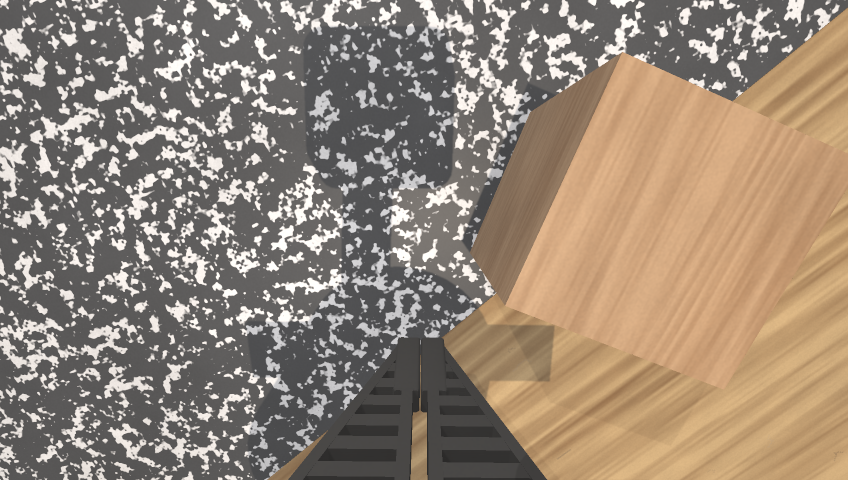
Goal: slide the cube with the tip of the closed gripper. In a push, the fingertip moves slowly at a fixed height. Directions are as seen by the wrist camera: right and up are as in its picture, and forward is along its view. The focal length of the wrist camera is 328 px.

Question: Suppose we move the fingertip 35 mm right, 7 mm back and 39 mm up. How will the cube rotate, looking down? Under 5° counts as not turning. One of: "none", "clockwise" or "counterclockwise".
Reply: clockwise

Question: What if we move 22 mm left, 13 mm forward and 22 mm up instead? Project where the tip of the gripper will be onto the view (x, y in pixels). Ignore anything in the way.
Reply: (363, 280)
